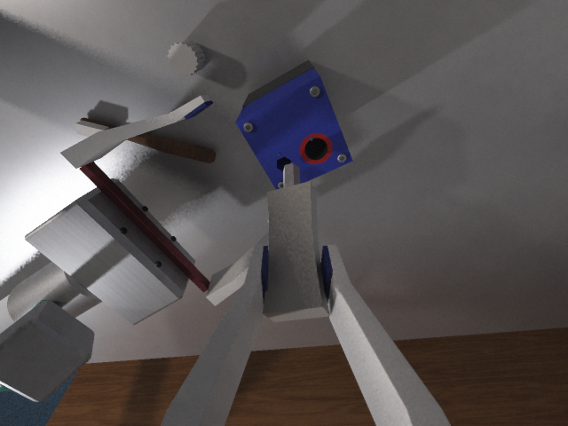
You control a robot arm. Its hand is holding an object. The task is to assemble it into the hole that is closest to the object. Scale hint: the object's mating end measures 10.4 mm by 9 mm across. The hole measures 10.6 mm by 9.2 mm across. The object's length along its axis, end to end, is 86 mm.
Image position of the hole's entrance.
(284, 164)

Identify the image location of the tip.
(291, 168)

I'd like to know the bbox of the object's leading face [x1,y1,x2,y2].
[283, 163, 298, 174]

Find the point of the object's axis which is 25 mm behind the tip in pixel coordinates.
(292, 200)

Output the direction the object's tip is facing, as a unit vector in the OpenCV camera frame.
[-0.01, -0.81, 0.59]

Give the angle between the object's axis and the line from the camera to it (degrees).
44

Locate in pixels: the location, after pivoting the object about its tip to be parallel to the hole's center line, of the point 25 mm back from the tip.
(292, 189)

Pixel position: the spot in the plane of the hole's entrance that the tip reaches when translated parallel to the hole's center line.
(290, 164)

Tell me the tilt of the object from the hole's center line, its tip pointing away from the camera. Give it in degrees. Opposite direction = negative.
-19

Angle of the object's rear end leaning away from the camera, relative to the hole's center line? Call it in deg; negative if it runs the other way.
19

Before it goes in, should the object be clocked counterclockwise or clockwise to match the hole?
counterclockwise

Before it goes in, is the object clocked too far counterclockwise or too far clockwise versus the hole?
clockwise
